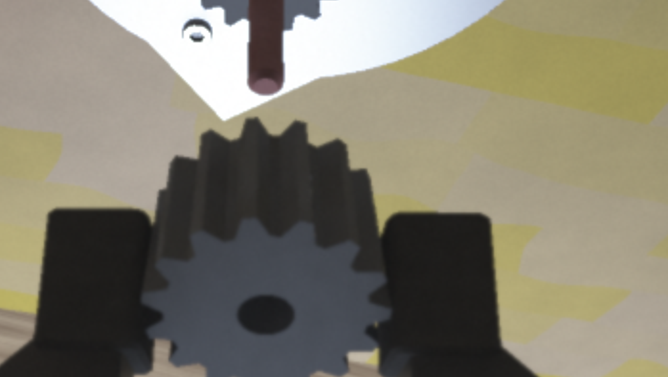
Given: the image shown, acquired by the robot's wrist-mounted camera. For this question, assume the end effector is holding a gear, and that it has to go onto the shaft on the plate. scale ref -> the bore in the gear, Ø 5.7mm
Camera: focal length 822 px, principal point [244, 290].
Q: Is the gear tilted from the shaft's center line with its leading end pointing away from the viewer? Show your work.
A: If it were straight, the gear would be seen about 53° from end-on
It's seen about 38° from end-on
Its back end leans 53 - 38 = 15° toward the viewer, so its leading end points away from the viewer
Answer: Yes
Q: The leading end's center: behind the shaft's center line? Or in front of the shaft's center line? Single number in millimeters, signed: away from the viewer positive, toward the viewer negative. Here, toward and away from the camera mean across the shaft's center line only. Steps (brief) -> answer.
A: Leading end at [265, 210], shaft at [265, 87]
Gap along the axis ≈ 23.1 mm
Pushed straight on, it lands at [267, 63]
Its miss has a component of 24.2 px toward the viewer
Scale that way ≈ 5.81 px/mm
Offset = 24.2 / 5.81 = 4.2 mm
Answer: -4.2
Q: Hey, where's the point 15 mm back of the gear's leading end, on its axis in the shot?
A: [265, 305]
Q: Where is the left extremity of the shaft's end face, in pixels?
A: [253, 87]
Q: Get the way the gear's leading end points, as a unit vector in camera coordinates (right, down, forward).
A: [0.02, -0.69, 0.72]
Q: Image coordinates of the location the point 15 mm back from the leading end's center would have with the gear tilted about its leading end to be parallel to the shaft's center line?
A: [264, 329]
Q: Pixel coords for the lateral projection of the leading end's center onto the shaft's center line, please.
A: [264, 232]
